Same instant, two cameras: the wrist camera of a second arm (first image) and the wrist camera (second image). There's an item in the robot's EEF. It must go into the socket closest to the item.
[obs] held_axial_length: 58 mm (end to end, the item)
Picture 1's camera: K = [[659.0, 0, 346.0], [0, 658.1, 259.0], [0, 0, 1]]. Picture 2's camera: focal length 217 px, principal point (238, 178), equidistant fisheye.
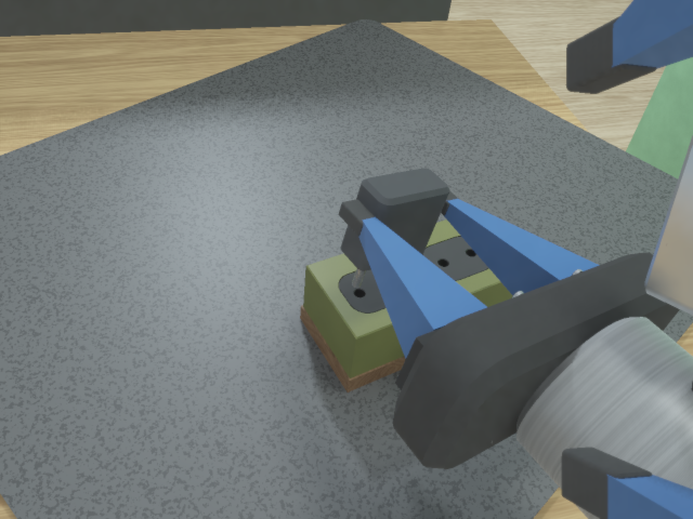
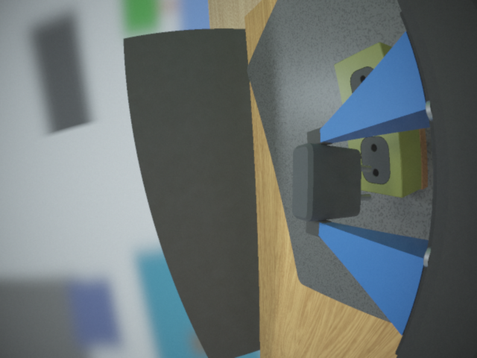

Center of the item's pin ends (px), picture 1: (371, 281)
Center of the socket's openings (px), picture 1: (375, 287)
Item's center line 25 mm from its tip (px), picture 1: (386, 241)
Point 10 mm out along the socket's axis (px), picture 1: (377, 274)
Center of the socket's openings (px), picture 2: (374, 160)
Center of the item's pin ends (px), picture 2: (369, 182)
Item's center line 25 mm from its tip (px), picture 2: (344, 182)
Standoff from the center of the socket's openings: 21.5 mm
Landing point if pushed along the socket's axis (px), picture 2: (387, 177)
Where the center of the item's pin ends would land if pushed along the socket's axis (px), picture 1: (366, 309)

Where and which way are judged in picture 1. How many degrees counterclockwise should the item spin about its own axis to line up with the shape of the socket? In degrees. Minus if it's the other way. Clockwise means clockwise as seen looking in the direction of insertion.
-5

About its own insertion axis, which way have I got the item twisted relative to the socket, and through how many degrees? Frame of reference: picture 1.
Counterclockwise, through 5 degrees.

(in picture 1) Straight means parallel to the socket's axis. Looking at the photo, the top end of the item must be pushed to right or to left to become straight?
left

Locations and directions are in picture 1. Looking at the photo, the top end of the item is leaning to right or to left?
right

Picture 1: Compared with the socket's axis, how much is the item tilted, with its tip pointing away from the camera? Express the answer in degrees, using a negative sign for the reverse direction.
-7

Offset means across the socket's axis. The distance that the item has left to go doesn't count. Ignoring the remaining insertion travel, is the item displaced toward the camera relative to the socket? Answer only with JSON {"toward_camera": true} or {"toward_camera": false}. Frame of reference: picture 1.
{"toward_camera": true}

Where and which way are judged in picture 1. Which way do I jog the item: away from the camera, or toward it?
away

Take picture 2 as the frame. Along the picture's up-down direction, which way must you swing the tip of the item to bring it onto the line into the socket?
Upward
